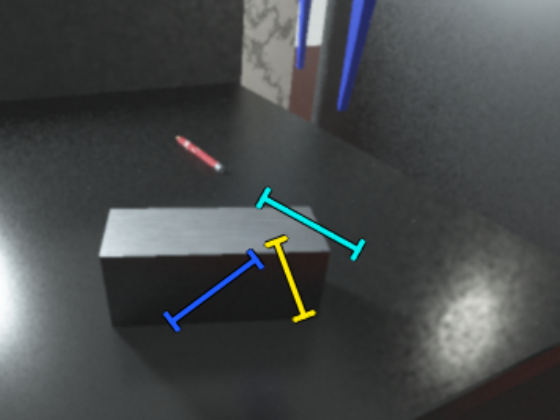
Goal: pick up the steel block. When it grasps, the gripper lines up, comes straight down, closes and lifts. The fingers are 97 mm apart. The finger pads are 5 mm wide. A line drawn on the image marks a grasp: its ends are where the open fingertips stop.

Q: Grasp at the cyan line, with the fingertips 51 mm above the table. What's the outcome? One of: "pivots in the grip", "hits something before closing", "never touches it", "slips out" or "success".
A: slips out
